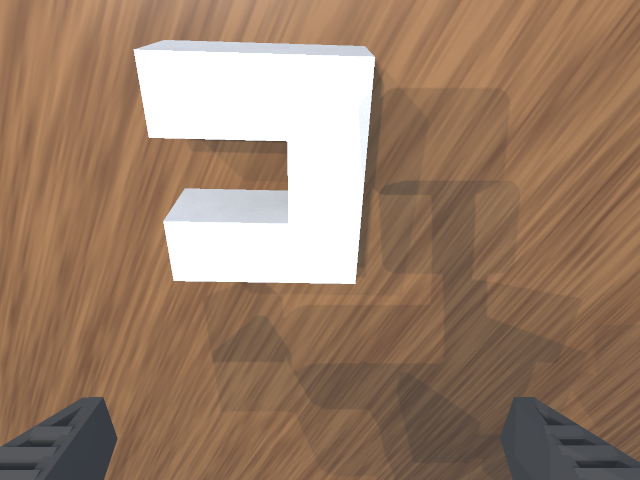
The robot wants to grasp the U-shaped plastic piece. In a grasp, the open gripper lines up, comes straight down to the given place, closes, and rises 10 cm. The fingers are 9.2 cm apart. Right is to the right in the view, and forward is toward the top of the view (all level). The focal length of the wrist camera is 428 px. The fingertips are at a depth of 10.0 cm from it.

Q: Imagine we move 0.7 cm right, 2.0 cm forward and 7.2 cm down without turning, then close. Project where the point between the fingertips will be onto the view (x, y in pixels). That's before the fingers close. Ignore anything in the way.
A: [330, 207]

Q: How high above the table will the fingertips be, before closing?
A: 4.1 cm

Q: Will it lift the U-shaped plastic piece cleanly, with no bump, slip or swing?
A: No
